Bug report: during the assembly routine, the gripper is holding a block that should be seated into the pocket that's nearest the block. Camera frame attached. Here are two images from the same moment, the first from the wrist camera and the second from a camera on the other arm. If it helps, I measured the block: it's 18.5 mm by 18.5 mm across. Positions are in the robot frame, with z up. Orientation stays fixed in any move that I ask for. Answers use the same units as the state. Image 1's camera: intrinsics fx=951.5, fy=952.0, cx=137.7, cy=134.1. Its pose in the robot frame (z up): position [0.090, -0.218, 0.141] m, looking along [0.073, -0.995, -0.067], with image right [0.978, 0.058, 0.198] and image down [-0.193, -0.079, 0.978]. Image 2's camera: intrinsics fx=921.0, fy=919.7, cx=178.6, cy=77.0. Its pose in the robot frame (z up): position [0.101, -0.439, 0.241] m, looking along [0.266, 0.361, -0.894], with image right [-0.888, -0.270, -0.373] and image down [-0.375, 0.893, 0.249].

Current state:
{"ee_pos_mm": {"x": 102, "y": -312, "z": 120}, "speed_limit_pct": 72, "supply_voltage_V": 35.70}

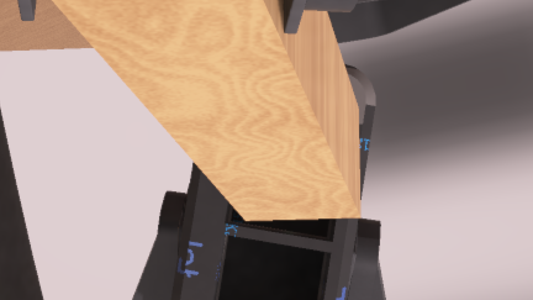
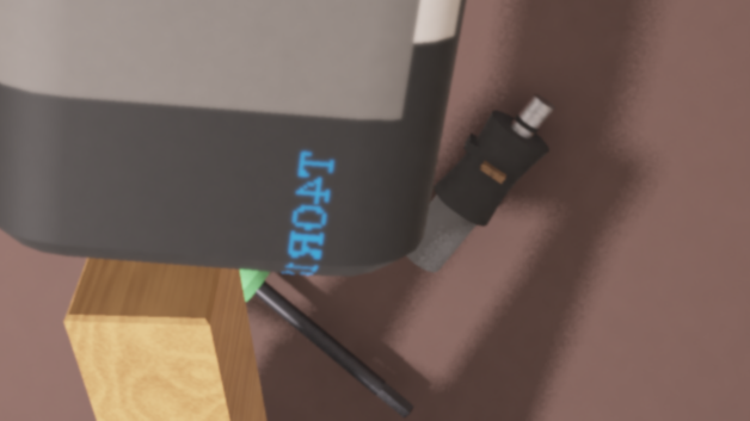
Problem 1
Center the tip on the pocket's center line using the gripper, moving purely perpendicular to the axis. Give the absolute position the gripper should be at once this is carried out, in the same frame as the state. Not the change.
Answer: {"x": 99, "y": -313, "z": 121}
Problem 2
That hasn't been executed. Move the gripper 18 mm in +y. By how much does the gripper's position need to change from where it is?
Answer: {"x": 0, "y": 18, "z": 0}
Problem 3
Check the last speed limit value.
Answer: 72%
